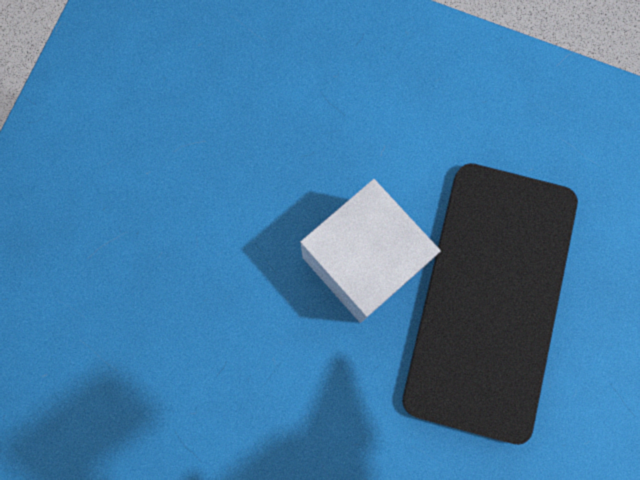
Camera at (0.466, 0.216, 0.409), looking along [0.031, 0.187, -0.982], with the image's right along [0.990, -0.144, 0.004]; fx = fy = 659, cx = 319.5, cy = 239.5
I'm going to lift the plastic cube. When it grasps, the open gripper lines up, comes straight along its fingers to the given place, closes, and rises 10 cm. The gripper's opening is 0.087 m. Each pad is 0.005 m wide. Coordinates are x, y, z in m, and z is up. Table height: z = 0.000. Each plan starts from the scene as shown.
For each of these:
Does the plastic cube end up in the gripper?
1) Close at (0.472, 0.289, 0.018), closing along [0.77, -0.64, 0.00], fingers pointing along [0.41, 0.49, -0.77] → No.
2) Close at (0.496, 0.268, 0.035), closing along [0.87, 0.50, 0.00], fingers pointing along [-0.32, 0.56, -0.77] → Yes.
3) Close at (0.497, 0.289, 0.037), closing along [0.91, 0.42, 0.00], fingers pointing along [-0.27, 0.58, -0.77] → Yes.
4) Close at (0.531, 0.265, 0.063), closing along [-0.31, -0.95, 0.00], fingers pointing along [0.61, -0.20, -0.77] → No.
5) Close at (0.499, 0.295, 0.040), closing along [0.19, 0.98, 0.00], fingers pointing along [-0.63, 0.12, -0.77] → No.
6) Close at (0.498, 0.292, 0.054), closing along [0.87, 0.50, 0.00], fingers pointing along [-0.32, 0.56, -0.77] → Yes.
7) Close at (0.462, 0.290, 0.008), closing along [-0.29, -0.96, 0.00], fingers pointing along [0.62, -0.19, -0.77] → No.
